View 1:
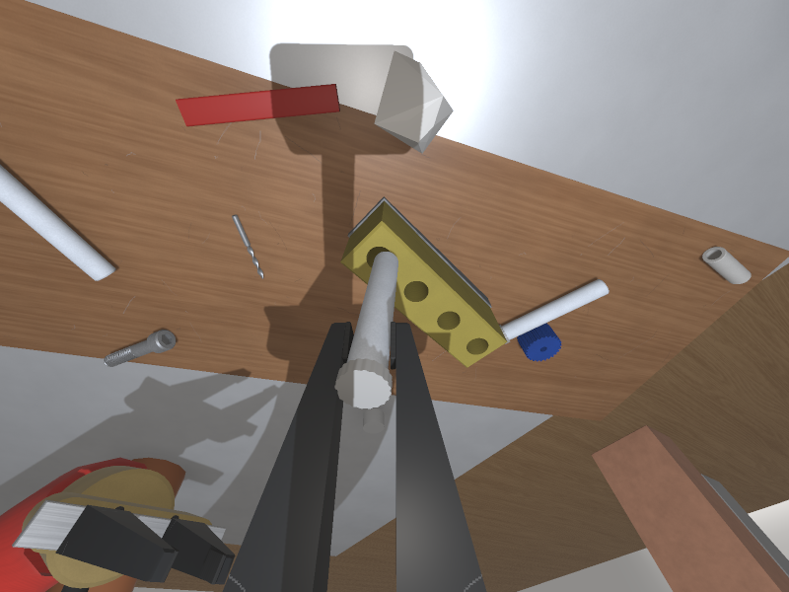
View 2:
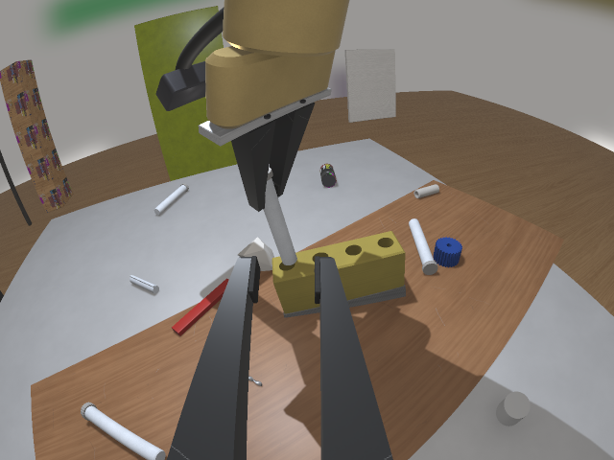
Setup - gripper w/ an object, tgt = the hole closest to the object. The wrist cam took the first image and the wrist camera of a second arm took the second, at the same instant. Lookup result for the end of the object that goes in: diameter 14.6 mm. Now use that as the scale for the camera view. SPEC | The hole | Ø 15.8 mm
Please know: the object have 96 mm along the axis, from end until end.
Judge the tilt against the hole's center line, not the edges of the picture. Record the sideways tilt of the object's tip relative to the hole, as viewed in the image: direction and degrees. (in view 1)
Right, 3.1°
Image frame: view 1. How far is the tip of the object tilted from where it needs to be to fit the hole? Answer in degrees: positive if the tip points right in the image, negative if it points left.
+3.1°
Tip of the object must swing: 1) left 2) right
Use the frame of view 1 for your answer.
1
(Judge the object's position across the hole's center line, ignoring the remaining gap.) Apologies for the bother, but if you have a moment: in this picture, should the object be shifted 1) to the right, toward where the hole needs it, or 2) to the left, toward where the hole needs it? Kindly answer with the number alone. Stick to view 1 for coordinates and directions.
2
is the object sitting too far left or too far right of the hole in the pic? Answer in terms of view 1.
too far right
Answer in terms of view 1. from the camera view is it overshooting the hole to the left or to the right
to the right
